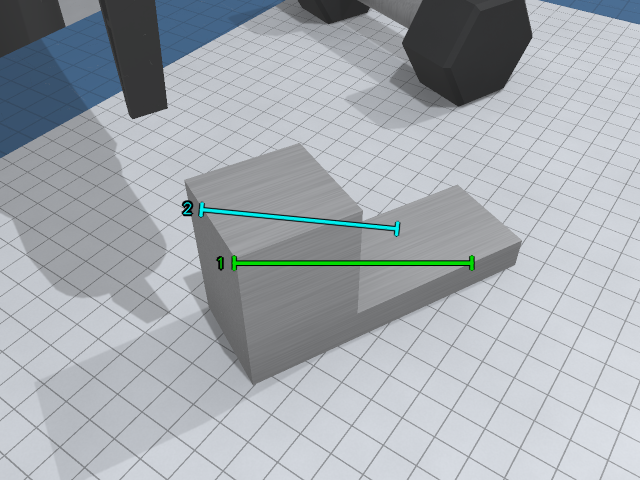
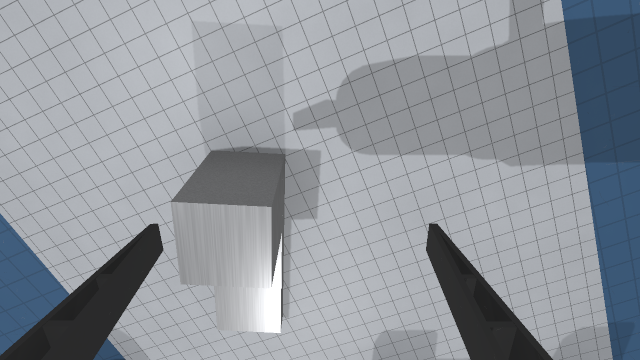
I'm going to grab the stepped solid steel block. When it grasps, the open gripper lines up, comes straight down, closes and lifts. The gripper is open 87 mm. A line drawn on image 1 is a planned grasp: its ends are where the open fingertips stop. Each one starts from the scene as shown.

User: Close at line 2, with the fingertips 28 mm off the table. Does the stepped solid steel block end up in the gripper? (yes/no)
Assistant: no

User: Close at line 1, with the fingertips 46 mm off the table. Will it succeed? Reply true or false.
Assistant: false
